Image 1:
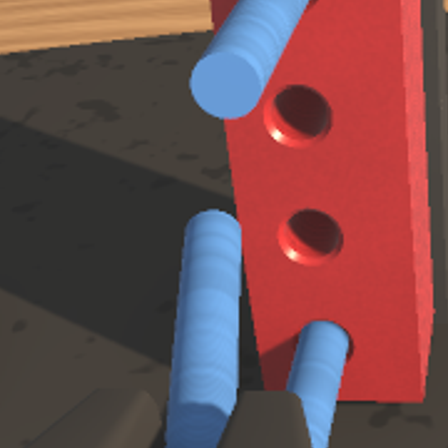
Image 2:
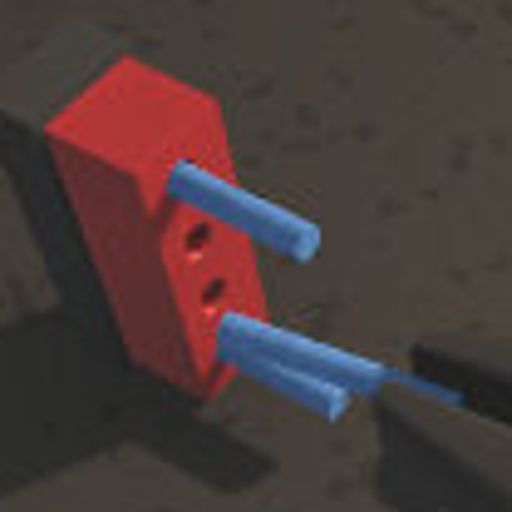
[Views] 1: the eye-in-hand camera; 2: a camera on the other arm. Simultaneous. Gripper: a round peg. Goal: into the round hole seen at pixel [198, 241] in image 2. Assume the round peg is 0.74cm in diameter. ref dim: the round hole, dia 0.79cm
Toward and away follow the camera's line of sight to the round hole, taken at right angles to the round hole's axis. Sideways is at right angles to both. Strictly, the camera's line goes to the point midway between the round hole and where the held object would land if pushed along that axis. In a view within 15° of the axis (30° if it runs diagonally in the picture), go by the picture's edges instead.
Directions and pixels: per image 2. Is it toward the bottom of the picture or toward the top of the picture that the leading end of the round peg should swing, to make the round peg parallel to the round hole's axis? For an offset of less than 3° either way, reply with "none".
up

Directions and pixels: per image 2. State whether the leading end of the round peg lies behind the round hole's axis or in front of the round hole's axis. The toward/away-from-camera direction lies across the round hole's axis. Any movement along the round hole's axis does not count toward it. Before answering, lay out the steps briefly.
Image 2: leading end at x=224, y=327, round hole at x=198, y=241
Image 1: leading end at x=213, y=234, round hole at x=297, y=116
Let g be the gap along the axis, d the offset away from image 2's camera, and s the offset downward in image 2
s ≈ 13.9 mm
In image 2 it looks 13.1 mm out along the axis: 0.85 g + 0.52 d - 0.01 s = 13.1
In image 1 it looks -4.5 mm across the axis (right is positive): 0.81 d - 0.59 s = -4.5
Solving: g = 12.8 mm, d = 4.6 mm
=> behind

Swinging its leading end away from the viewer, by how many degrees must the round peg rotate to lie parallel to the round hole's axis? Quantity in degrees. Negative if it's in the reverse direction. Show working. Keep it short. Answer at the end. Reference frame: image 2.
If it were straight, the round peg would be seen about 61° from end-on
It's seen about 69° from end-on
Its rear end leans 69 - 61 = 8° away from the viewer, so its leading end points toward the viewer
=> 8
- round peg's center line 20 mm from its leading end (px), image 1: x=206, y=330
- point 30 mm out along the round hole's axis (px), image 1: x=251, y=232
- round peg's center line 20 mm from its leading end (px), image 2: x=308, y=357
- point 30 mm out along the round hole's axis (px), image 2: x=310, y=298
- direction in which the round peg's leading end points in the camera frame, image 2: [-0.94, -0.33, 0.13]
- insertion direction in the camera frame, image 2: [-0.86, -0.43, 0.27]
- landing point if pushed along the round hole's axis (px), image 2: x=178, y=302
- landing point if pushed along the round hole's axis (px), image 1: x=234, y=186
